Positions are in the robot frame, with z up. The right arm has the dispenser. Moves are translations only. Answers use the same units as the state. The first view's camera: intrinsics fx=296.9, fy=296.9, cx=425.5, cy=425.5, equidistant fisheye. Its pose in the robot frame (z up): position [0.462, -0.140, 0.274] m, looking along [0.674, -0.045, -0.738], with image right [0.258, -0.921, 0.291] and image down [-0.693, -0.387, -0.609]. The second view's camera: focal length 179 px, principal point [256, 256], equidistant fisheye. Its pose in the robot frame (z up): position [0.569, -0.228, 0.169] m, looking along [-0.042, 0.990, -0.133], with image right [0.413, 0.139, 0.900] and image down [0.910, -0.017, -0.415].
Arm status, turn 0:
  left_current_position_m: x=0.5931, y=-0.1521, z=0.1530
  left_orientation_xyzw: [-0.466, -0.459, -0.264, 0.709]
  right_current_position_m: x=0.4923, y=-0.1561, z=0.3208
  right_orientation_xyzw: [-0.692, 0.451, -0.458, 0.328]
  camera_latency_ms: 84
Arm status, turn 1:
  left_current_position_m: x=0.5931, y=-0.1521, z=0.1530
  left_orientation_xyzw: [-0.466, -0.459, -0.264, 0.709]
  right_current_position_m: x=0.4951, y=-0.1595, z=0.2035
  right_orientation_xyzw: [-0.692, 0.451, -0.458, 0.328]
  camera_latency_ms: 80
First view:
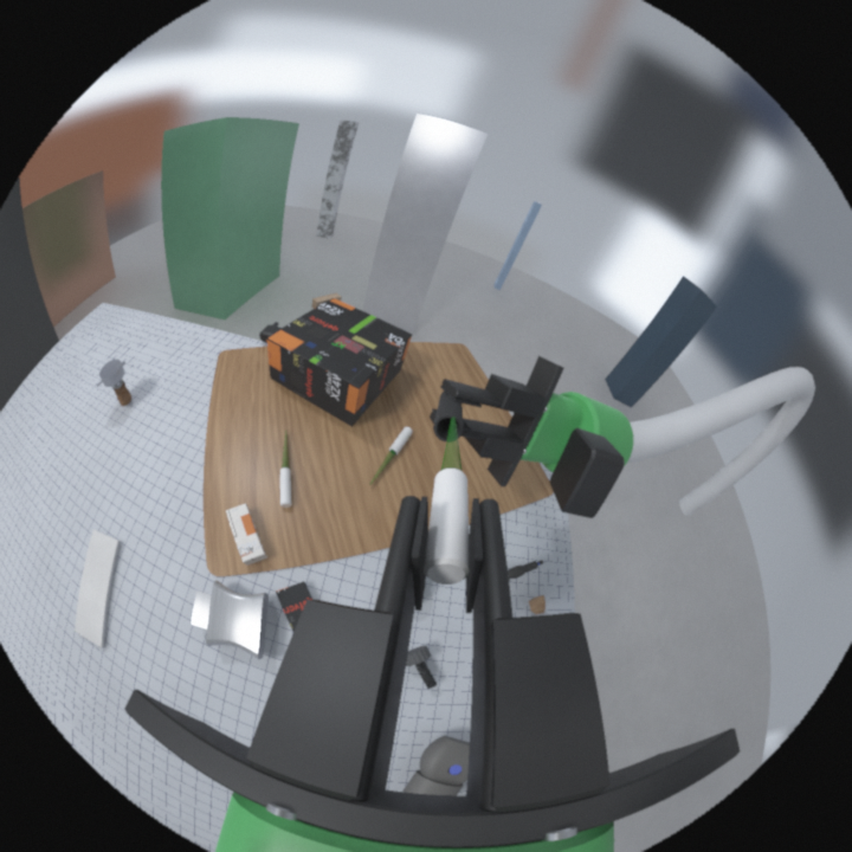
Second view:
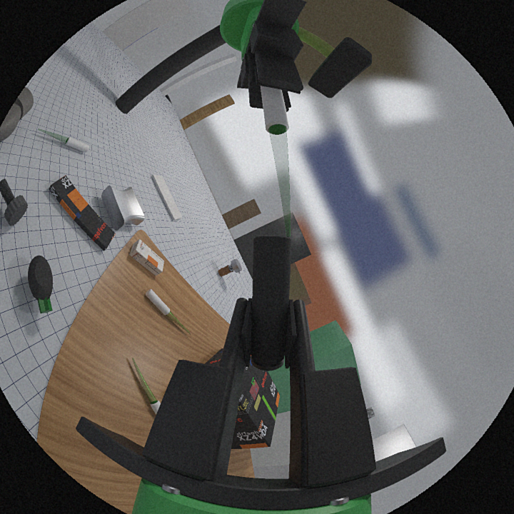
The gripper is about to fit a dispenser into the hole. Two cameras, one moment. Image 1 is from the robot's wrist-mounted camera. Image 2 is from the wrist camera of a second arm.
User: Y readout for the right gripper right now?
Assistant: -0.1595
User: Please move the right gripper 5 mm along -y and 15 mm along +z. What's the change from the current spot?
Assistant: x=0.0000, y=-0.0050, z=0.0150
